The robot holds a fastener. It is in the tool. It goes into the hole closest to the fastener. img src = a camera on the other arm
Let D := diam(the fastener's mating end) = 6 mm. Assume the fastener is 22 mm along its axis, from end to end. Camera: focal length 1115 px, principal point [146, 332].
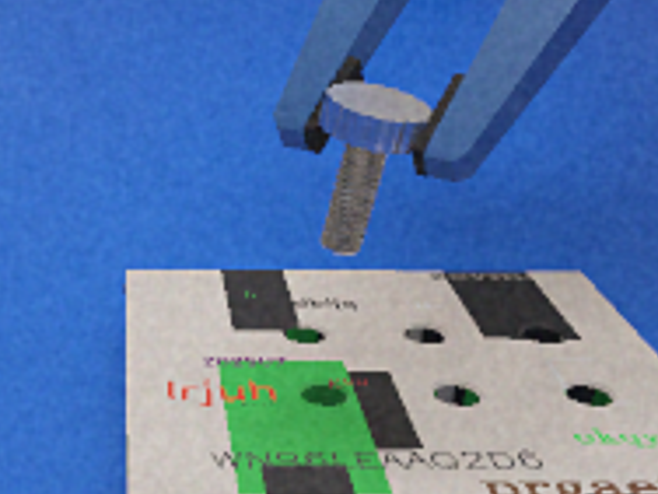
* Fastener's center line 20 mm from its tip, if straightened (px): [353, 107]
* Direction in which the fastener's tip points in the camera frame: [-0.15, 0.84, 0.52]
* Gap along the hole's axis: 26 mm
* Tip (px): [339, 246]
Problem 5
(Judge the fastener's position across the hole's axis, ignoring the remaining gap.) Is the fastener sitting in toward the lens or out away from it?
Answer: in
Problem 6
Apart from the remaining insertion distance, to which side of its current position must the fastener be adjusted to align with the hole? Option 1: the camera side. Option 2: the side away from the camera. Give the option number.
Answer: 2
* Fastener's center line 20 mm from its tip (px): [376, 113]
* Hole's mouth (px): [324, 392]
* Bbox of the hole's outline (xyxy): [301, 381, 347, 403]
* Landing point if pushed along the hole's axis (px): [324, 402]
